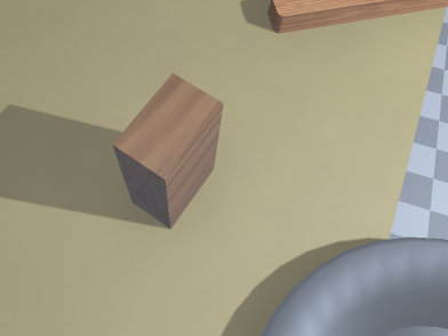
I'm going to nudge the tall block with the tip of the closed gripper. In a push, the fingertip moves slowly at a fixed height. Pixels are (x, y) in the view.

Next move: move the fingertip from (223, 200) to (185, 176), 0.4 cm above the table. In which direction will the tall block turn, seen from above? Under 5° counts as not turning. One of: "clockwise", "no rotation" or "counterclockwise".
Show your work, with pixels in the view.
In the view, it goes mostly left.
The center of mass is at (171, 159). Projected to the push's height, it's at (173, 183).
The push's line passes above the center of mass.
Pushing left, above the center of mass, turns it counterclockwise.
Answer: counterclockwise
